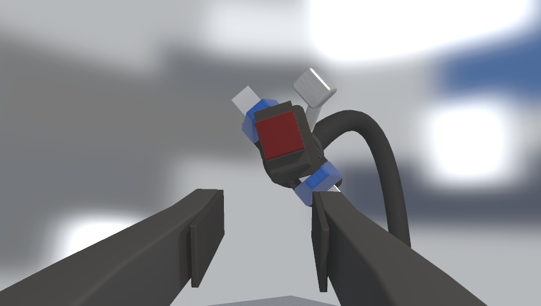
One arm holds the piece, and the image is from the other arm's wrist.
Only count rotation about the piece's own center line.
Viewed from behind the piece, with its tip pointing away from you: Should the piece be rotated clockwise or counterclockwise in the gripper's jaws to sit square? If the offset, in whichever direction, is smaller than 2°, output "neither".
Clockwise

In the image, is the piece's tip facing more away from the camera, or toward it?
Toward
